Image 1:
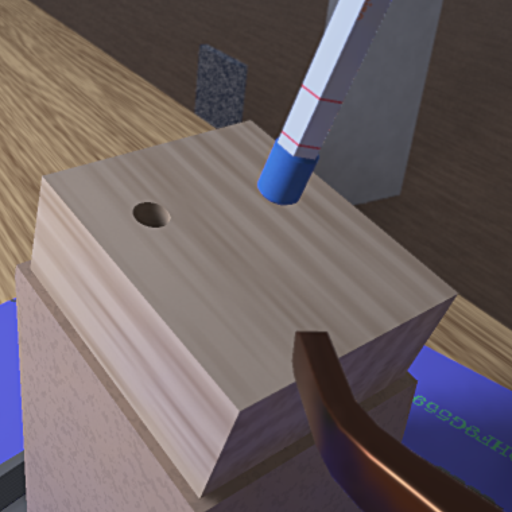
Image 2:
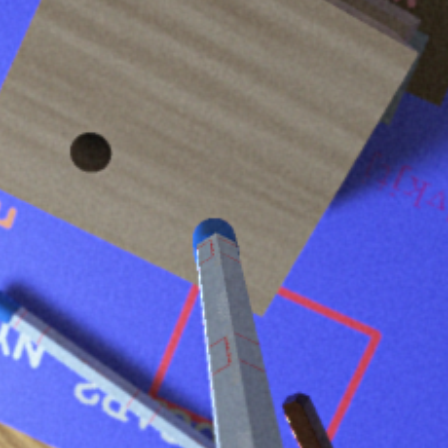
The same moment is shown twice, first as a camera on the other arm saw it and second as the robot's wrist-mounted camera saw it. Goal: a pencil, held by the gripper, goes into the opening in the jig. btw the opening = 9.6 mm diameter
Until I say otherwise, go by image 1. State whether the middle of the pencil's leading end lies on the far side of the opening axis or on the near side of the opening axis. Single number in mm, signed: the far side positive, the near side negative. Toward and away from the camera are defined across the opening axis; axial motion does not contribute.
-16.3
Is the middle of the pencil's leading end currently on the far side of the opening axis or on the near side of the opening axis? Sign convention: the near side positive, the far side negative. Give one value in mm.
16.3
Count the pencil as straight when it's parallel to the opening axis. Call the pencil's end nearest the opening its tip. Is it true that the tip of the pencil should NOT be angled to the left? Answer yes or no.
yes
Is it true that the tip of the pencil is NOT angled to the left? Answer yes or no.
no
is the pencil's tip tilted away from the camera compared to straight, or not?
no
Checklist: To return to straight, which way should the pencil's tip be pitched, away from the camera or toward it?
The tip should be pitched 2° away from the camera.
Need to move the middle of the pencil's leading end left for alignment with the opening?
Yes
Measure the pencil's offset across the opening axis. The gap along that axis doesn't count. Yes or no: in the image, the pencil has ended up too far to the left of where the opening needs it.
No
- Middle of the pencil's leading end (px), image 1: (276, 194)
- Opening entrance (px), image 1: (151, 214)
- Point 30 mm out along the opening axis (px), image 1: (177, 115)
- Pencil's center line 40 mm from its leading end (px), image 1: (358, 16)
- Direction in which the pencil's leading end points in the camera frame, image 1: [-0.23, 0.76, 0.61]
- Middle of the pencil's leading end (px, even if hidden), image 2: (213, 237)
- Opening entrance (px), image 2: (90, 152)
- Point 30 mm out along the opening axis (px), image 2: (75, 190)
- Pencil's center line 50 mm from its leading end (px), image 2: (228, 322)
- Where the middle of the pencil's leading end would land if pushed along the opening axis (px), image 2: (213, 196)
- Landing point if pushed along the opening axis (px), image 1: (239, 290)
